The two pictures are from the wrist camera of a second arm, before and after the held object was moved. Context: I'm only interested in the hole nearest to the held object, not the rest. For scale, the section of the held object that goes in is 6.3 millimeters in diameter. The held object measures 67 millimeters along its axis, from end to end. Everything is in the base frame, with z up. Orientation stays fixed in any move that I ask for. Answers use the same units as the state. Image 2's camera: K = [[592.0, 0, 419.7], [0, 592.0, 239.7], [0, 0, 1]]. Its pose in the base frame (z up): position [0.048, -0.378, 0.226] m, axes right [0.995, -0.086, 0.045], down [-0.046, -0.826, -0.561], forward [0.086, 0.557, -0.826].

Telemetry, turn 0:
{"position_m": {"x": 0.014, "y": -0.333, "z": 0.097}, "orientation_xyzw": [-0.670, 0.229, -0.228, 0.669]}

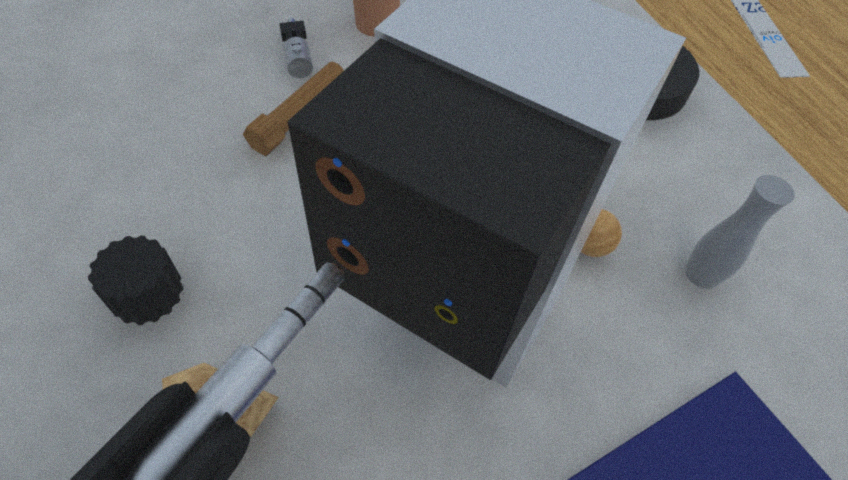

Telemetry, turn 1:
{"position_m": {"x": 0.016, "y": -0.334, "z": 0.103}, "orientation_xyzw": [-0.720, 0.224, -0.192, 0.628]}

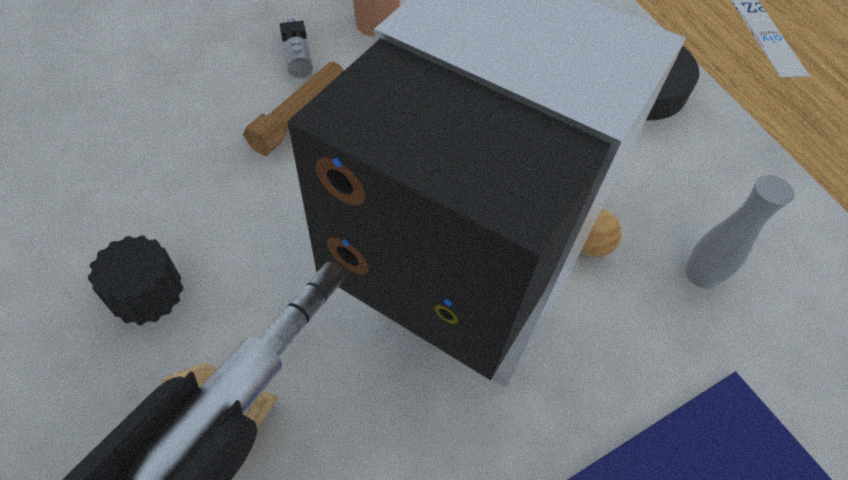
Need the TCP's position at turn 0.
{"x": 0.014, "y": -0.333, "z": 0.097}

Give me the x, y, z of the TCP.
{"x": 0.016, "y": -0.334, "z": 0.103}
